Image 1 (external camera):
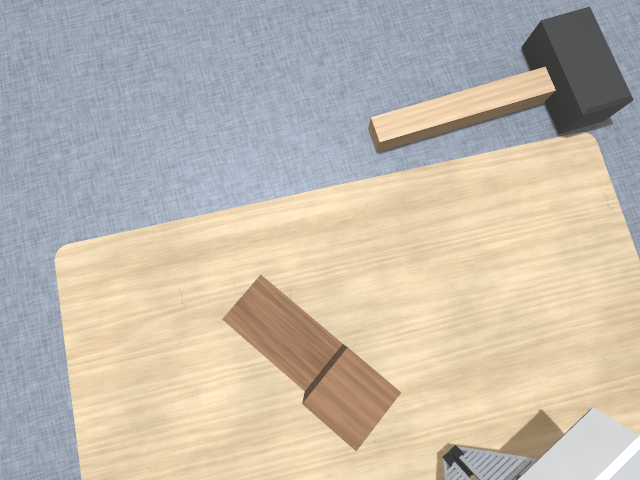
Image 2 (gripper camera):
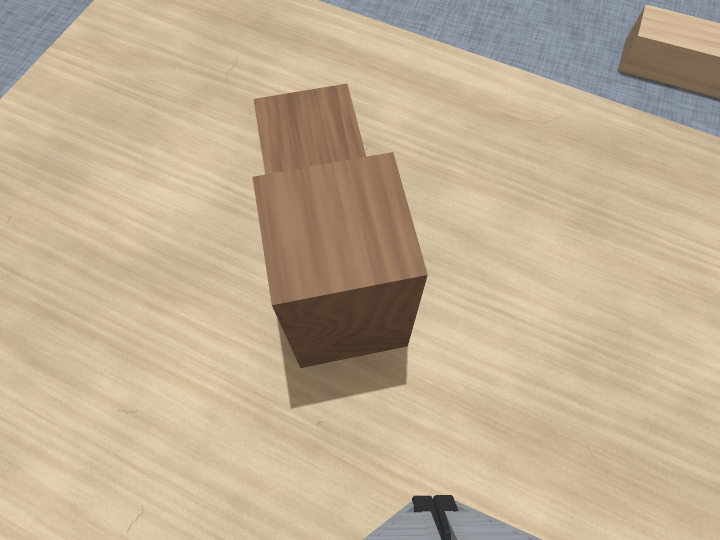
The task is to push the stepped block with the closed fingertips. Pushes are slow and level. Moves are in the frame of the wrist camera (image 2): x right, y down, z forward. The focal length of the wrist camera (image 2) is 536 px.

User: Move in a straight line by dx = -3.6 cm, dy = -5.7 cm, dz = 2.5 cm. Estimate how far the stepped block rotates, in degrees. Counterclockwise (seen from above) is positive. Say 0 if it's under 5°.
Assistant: -9

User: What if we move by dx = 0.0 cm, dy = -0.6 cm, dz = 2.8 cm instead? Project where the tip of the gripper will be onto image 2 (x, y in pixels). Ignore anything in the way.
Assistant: (421, 454)

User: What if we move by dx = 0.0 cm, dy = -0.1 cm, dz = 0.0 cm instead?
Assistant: (432, 503)

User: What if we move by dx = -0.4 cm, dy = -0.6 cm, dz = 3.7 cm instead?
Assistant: (408, 447)

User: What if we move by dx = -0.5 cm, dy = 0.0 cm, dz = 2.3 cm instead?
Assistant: (407, 476)

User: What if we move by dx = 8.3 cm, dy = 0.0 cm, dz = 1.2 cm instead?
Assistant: (688, 489)
